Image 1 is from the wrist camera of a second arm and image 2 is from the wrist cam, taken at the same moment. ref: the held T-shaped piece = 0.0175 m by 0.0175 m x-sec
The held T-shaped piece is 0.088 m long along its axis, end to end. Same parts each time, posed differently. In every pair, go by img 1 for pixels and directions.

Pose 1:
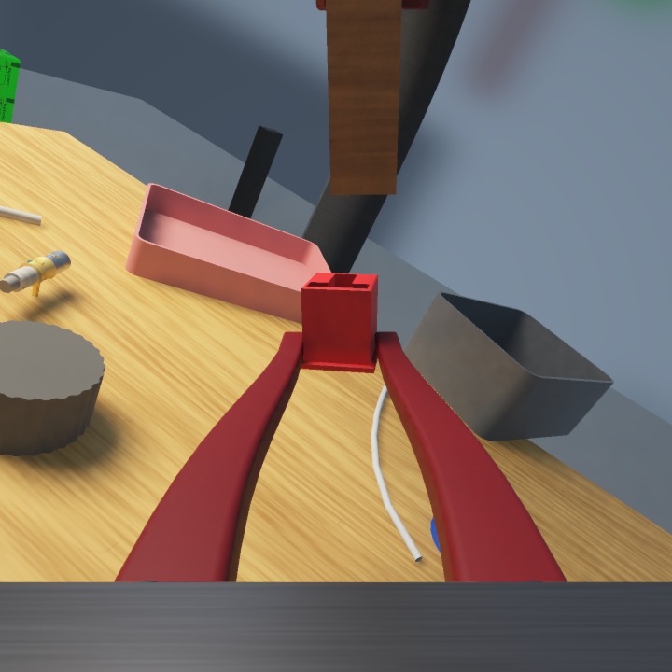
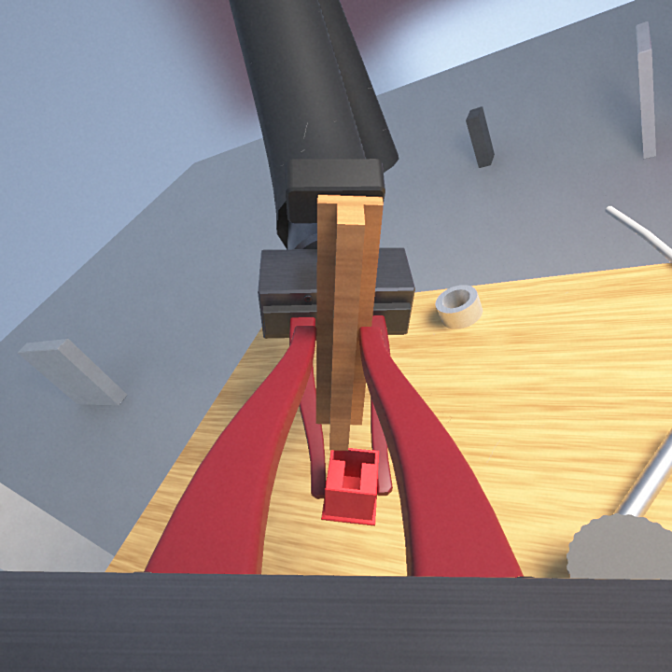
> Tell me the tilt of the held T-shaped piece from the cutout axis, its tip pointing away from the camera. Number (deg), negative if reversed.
6
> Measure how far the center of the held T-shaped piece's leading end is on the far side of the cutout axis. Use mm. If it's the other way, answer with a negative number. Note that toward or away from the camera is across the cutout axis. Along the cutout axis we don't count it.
0
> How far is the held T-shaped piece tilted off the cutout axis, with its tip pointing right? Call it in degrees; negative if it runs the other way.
1
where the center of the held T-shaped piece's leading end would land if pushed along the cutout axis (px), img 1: [362, 280]
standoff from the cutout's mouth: 27 mm

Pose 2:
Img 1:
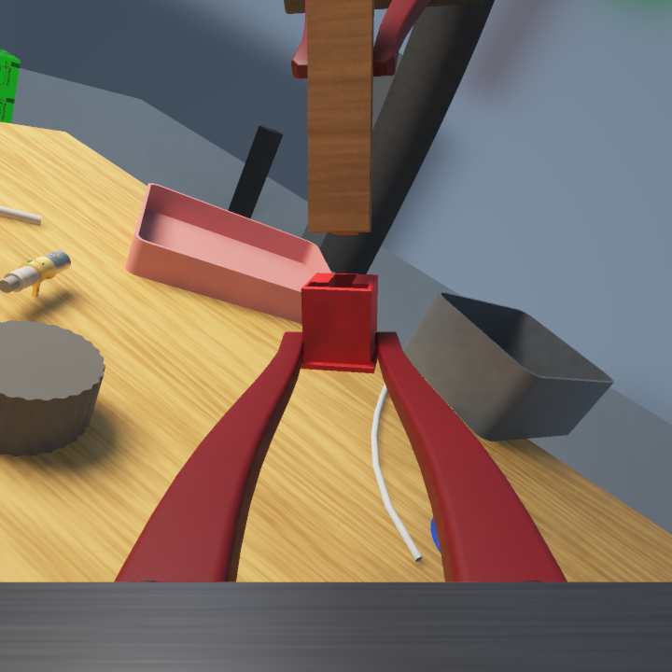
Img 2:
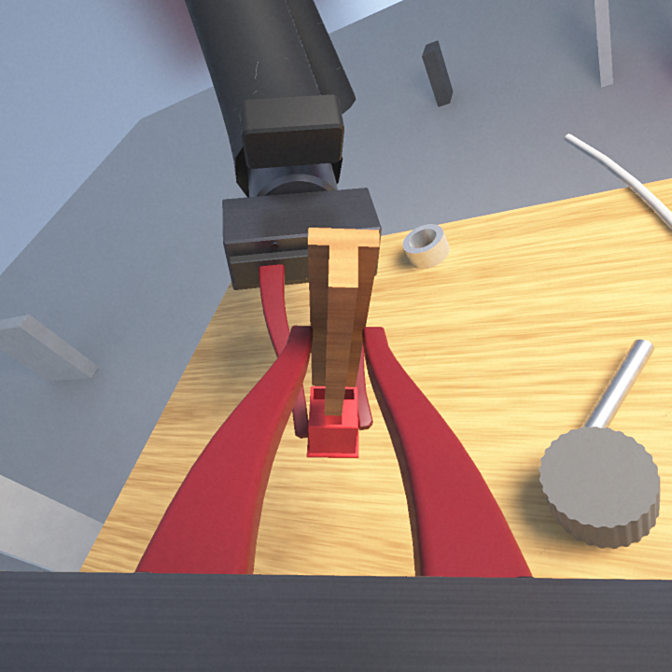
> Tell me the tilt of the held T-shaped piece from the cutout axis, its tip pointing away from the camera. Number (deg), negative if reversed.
-11
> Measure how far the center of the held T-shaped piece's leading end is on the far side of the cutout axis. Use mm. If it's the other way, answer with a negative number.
3
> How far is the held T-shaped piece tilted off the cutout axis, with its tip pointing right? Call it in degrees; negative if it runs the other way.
0
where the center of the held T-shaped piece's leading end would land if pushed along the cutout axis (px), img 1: [343, 278]
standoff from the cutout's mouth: 14 mm

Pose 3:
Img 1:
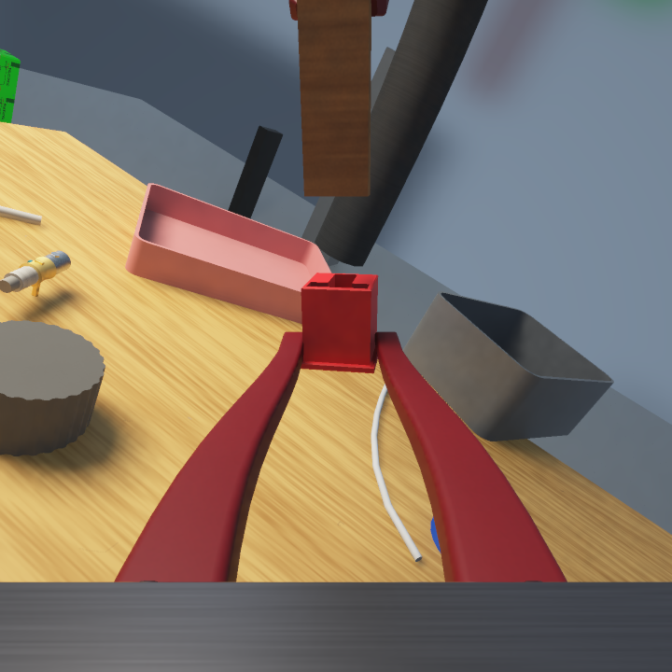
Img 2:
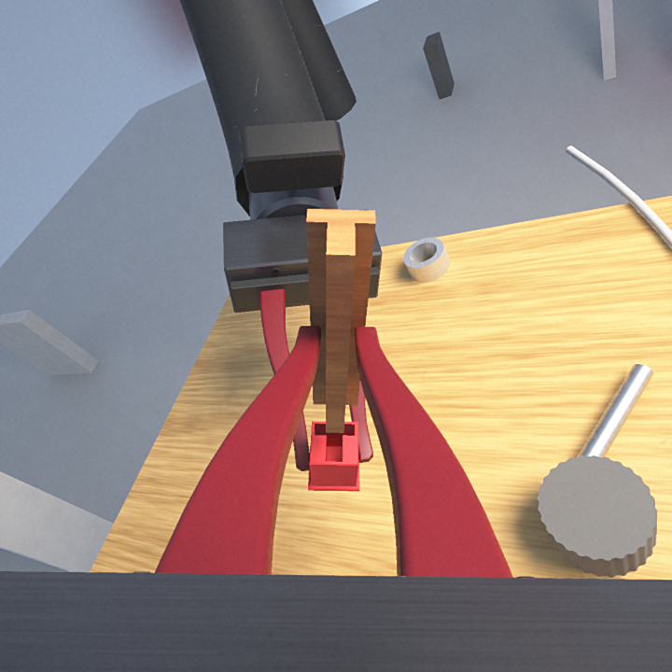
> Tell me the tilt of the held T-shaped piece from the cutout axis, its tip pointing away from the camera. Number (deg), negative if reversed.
0
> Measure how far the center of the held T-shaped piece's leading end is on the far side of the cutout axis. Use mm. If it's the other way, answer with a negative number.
0
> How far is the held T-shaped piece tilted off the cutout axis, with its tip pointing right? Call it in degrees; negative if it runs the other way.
1
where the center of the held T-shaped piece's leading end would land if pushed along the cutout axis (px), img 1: [341, 280]
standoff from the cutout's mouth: 25 mm

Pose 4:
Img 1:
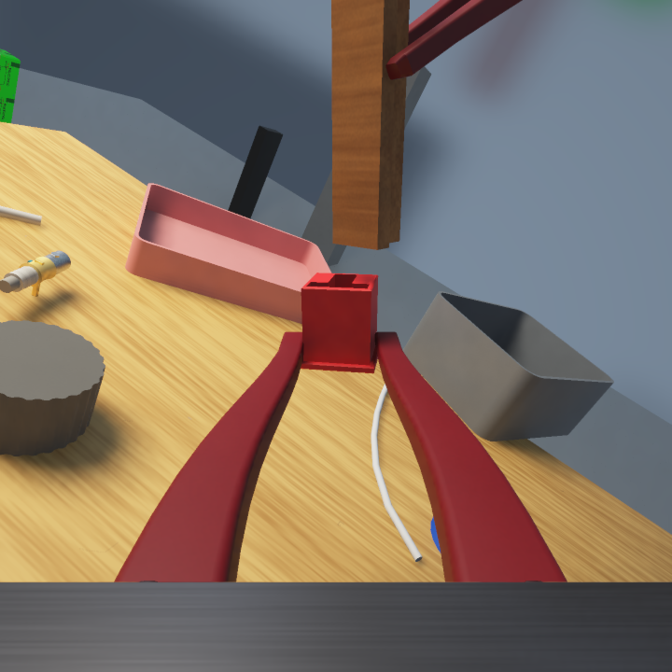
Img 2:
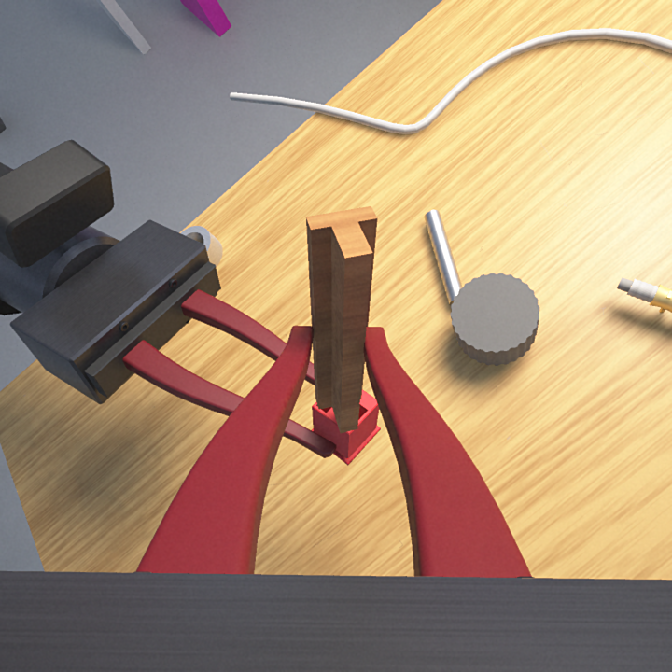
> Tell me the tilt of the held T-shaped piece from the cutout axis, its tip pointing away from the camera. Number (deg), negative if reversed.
0
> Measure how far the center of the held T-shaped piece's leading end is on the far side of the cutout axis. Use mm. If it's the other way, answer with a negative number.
4
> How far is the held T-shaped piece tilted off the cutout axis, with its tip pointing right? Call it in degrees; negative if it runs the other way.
0
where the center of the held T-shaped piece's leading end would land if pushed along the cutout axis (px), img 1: [372, 277]
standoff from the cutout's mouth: 11 mm
